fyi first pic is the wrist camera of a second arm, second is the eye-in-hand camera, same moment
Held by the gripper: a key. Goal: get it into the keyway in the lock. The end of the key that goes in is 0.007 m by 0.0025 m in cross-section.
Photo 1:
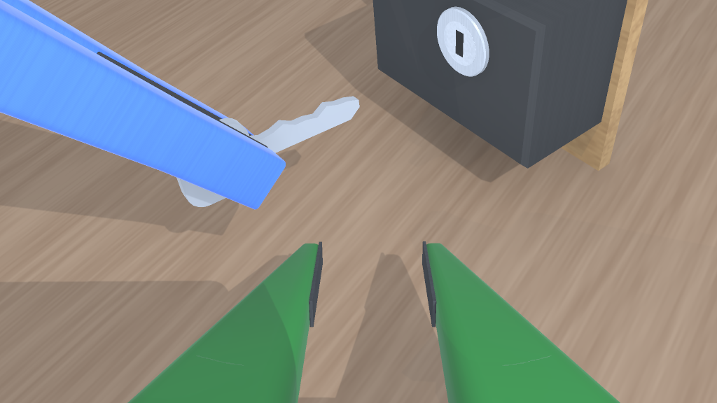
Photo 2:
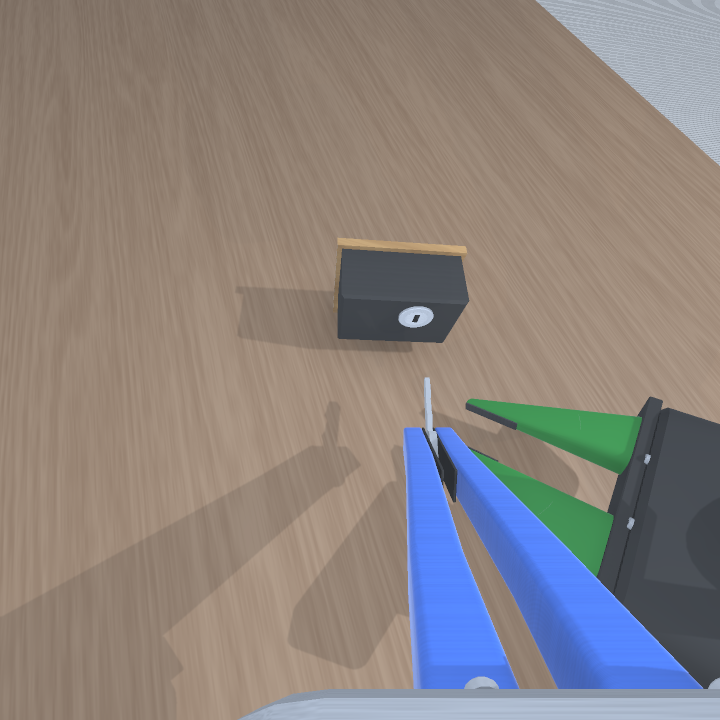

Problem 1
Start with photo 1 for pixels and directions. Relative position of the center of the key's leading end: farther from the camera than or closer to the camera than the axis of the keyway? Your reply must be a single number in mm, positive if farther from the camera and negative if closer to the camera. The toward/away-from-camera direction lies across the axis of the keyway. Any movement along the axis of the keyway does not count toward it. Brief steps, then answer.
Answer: Photo 1: tip at [356, 101], keyway at [459, 43]
Photo 2: tip at [426, 378], keyway at [415, 318]
Let g be the gap along the axis, d the offset away from photo 1's camera, and s the offset downward in photo 1
s ≈ 1.2 mm
In photo 1 it looks 29.4 mm out along the axis: 0.81 g + 0.58 d = 29.4
In photo 2 it looks 2.6 mm across the axis (right is positive): -0.92 d + 0.4 s = 2.6
Solving: g = 37.9 mm, d = -2.3 mm
So: -2.3

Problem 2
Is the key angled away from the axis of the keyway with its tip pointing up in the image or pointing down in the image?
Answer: down

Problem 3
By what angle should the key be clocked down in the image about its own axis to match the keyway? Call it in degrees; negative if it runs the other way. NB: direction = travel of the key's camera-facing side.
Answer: 6

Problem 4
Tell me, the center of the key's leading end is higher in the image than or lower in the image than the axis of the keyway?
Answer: lower
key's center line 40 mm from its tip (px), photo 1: [213, 163]
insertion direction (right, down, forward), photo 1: [0.80, -0.47, 0.38]
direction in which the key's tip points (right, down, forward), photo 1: [0.84, -0.42, 0.35]
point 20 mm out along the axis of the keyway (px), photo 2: [419, 349]
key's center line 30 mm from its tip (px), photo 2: [429, 433]
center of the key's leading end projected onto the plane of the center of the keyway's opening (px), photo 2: [420, 318]
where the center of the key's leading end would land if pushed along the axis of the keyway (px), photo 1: [465, 45]

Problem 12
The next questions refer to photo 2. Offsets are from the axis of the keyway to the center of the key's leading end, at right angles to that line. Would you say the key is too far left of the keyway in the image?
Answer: No

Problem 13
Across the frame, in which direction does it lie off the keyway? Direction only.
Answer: right

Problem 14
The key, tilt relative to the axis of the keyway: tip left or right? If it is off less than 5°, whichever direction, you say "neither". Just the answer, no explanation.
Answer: neither

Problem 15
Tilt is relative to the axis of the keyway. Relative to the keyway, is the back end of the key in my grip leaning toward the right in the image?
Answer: No
